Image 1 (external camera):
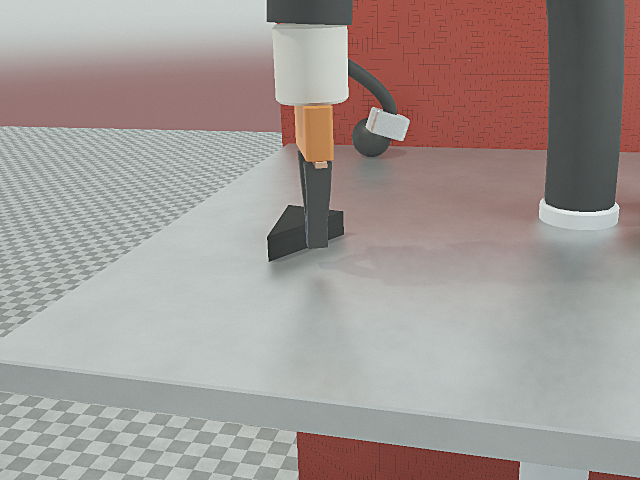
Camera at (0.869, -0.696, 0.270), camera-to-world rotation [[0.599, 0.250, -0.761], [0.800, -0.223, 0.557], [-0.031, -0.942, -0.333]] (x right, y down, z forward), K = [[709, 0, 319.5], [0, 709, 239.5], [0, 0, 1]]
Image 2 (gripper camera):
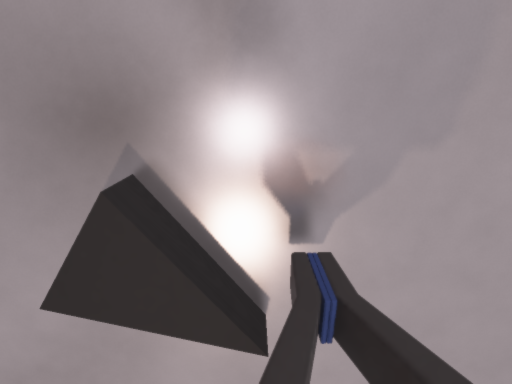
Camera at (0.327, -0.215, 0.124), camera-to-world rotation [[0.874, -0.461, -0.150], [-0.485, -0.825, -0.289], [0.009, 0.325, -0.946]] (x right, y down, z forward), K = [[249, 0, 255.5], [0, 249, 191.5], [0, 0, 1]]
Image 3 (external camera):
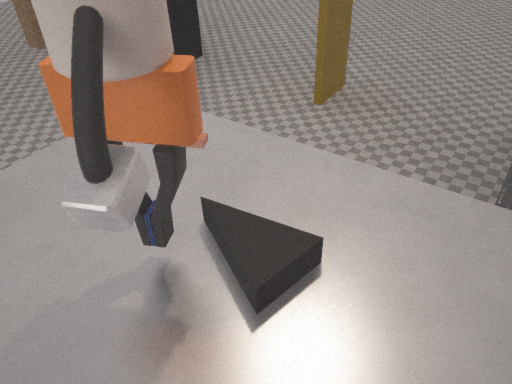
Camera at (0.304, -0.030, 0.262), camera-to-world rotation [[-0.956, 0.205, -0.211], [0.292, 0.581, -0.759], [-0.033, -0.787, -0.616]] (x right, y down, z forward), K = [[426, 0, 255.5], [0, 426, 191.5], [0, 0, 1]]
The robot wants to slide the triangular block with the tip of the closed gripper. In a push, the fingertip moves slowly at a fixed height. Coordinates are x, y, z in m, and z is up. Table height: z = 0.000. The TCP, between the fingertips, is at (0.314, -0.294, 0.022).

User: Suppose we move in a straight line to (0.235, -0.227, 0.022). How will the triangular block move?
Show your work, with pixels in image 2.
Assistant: The push goes from (310, 270) to (93, 234).
In image 2, it goes mostly left.
The center of mass is at (153, 274). Projected to the push's height, it's at (147, 284).
The push's line passes above the center of mass.
Pushing left, above the center of mass, turns it counterclockwise.
Answer: It slides, and turns counterclockwise by about 25° (seen from above).
